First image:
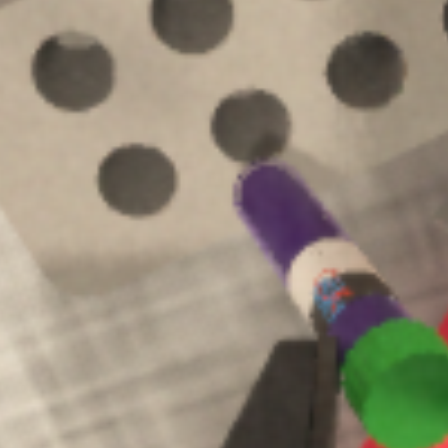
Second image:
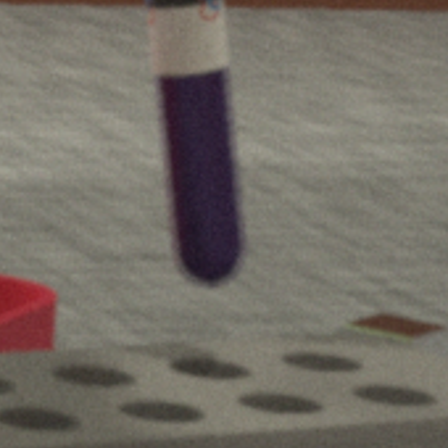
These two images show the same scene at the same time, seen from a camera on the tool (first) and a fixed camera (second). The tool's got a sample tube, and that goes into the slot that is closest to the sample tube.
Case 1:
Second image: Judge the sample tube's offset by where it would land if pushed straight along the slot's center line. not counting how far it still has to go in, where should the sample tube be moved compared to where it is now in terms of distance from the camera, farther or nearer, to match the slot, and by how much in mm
nearer, 3.8 mm

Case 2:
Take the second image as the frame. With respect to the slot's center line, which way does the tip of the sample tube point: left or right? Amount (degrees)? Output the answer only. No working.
Right, 10.8 deg
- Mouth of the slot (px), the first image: x=250, y=127
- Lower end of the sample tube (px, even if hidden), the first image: x=259, y=181
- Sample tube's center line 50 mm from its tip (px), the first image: x=381, y=351
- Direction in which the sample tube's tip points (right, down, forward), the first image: [-0.35, -0.50, 0.80]
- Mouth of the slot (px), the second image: x=211, y=367
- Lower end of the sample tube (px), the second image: x=213, y=286
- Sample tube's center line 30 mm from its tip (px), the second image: x=191, y=70
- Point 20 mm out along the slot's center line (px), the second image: x=224, y=224
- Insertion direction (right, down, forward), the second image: [-0.07, 0.95, 0.31]
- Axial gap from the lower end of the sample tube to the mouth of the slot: 10.5 mm
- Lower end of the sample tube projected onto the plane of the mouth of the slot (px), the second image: x=206, y=360
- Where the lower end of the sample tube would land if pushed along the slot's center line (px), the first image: x=253, y=152

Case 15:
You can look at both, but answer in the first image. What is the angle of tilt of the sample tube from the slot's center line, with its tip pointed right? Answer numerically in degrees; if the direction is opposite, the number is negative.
-10.7
